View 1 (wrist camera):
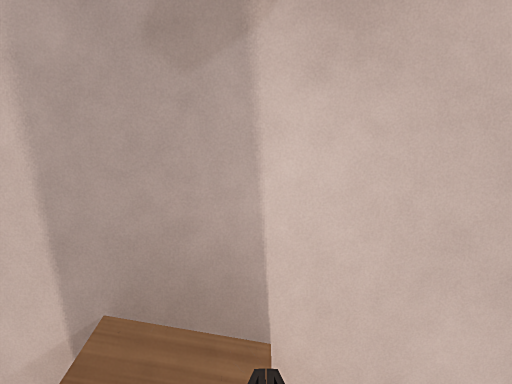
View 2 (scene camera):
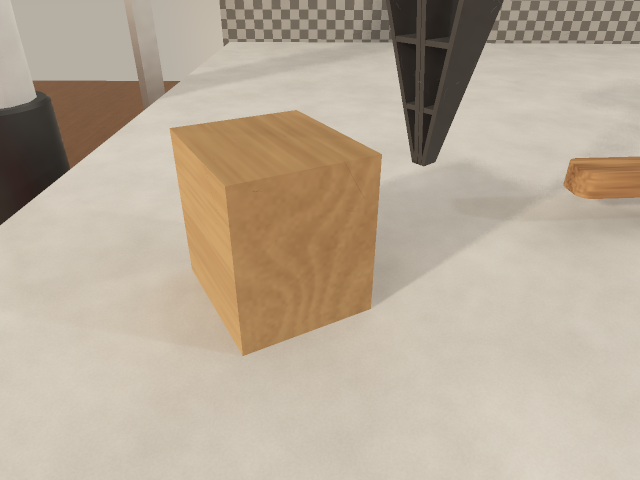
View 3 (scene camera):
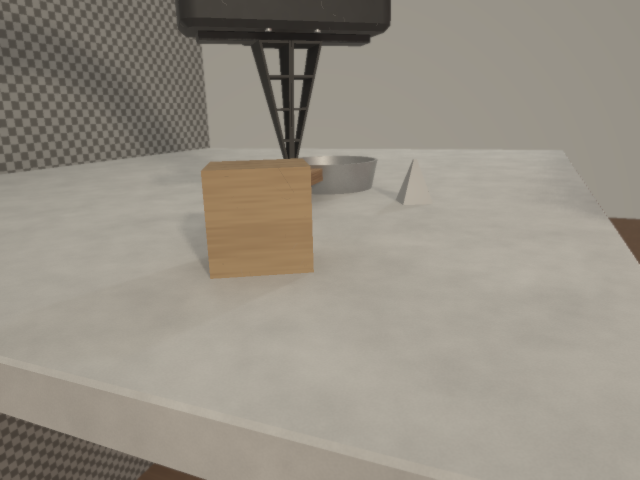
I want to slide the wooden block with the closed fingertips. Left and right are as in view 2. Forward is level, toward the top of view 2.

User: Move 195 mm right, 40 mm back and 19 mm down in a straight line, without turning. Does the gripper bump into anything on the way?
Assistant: No
